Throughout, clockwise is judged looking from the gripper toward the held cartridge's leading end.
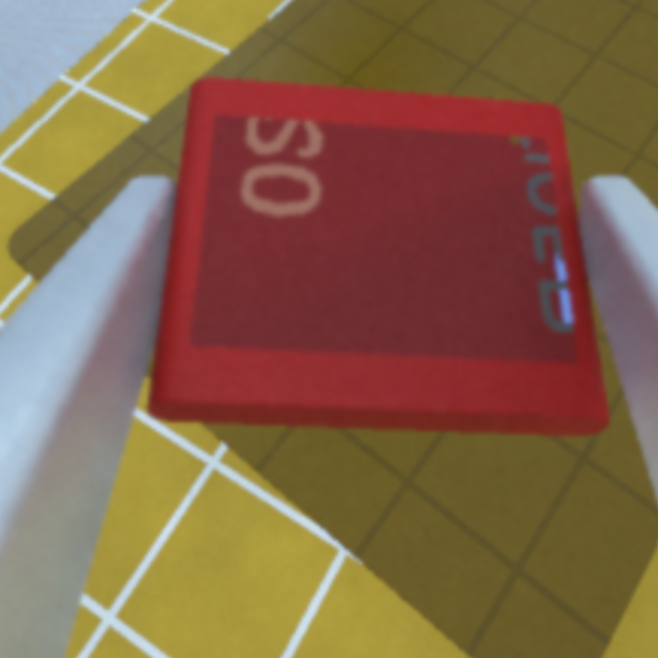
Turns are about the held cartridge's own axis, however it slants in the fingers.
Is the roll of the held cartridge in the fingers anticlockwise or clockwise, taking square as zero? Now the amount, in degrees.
clockwise, 9°
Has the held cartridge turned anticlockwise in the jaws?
no
